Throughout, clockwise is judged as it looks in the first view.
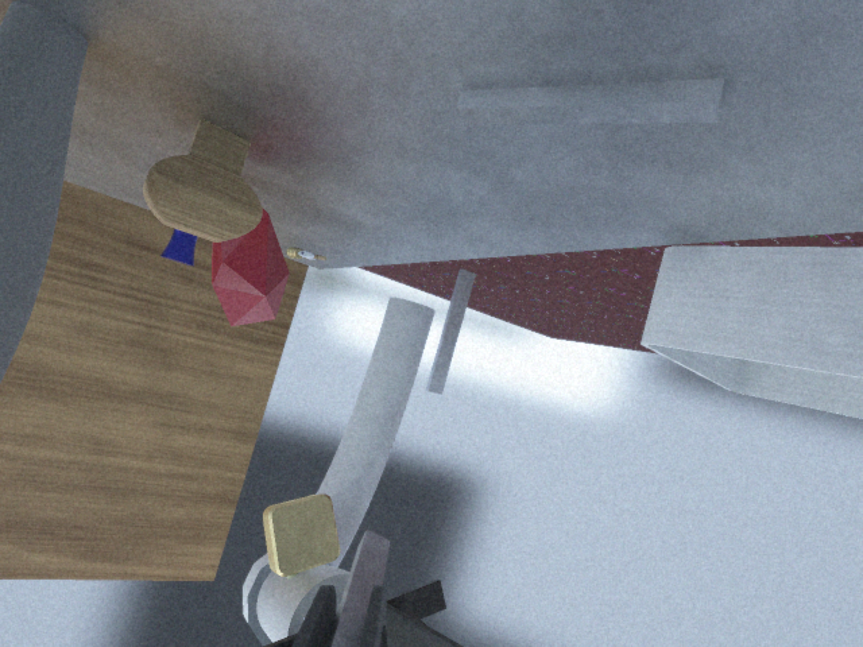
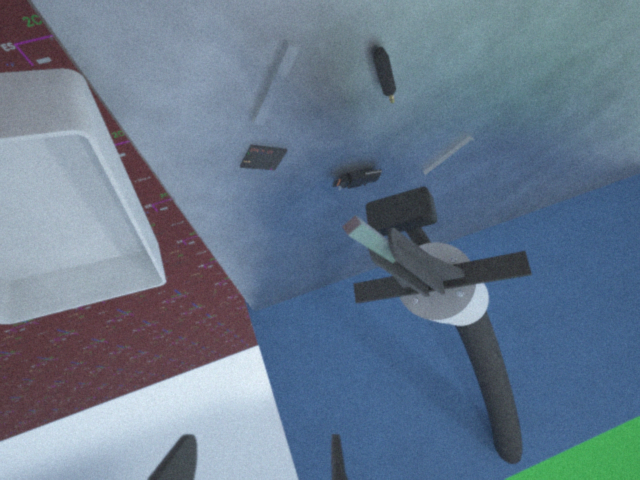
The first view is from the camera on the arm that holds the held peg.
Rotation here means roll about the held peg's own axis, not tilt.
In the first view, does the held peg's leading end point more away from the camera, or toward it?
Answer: away
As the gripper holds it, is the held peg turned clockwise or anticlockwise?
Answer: clockwise
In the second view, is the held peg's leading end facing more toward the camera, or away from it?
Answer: toward
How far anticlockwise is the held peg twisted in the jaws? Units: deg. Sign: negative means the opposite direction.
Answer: -28
